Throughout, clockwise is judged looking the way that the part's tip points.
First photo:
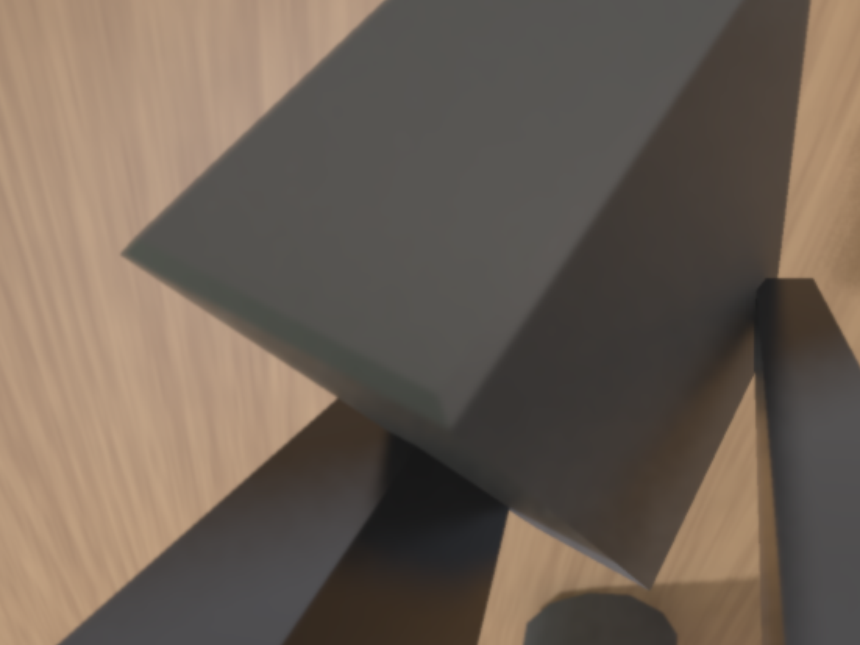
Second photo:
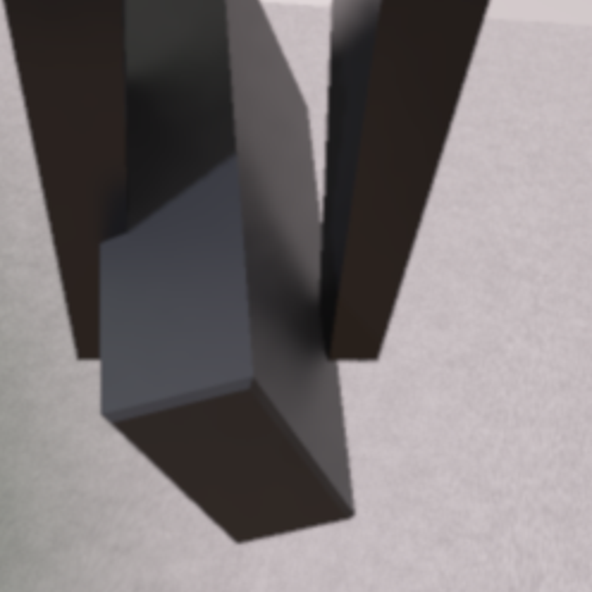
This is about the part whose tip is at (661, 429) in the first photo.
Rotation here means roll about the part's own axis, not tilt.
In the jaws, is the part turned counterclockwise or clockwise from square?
clockwise
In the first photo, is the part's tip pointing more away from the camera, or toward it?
away
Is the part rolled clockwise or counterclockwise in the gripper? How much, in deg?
25.6° clockwise
